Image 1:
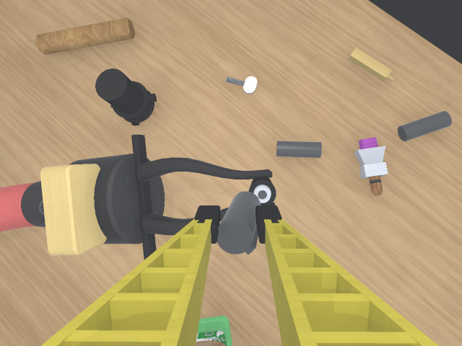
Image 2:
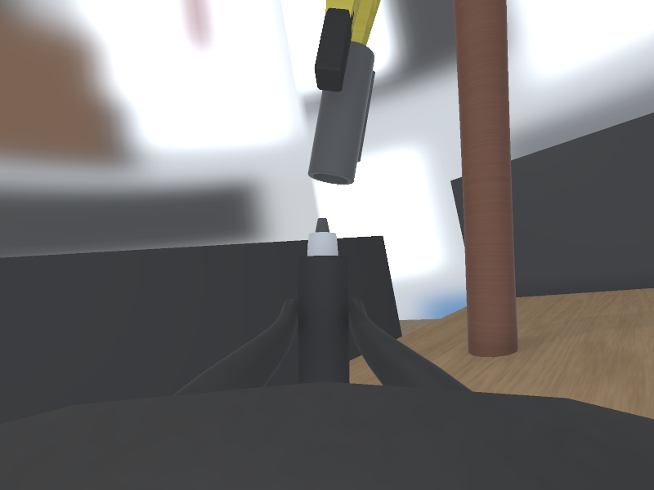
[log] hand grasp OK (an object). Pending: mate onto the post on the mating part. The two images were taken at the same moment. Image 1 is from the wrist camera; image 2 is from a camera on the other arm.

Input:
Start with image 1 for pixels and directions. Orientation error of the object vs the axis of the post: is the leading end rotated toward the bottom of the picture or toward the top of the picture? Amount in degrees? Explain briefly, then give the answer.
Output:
Leading end at (246, 204)
30 mm back along its center line: (239, 224)
If it were straight, that would be at (243, 213)
The difference has a component of 11.5 px toward the bottom of the picture
At about 2.05 px/mm, that's 11.5 / 2.05 = 5.6 mm
Its tail end leans asin(5.6 / 30) = 11° that way, so its leading end points toward the top of the picture
So: up, 11°
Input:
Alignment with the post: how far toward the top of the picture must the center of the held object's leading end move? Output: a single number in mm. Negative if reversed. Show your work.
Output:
Leading end at (246, 204), post at (262, 195)
Gap along the axis ≈ 12.5 mm
Pushed straight on, it lands at (247, 202)
Its miss has a component of 6.4 px toward the bottom of the picture
Scale that way ≈ 1.61 px/mm
Offset = 6.4 / 1.61 = 4.0 mm
So: 4.0
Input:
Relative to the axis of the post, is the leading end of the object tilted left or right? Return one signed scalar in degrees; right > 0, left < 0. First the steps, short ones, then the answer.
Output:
Leading end at (246, 204)
30 mm back along its center line: (239, 224)
If it were straight, that would be at (243, 213)
The difference has a component of 4.7 px left
At about 2.06 px/mm, that's 4.7 / 2.06 = 2.3 mm
Its tail end leans asin(2.3 / 30) = 4° that way, so its leading end points right
So: 4
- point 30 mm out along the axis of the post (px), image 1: (263, 201)
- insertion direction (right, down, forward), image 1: [0.09, -0.03, 1.00]
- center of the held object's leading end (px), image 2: (330, 178)
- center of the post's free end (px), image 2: (322, 218)
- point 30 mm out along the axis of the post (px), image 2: (321, 143)
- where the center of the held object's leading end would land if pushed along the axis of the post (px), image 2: (331, 213)
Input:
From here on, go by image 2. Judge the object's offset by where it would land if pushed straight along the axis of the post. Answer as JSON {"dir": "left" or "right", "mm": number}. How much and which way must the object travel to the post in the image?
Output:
{"dir": "left", "mm": 3.2}
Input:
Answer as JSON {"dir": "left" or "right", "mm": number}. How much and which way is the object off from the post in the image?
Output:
{"dir": "right", "mm": 3.2}
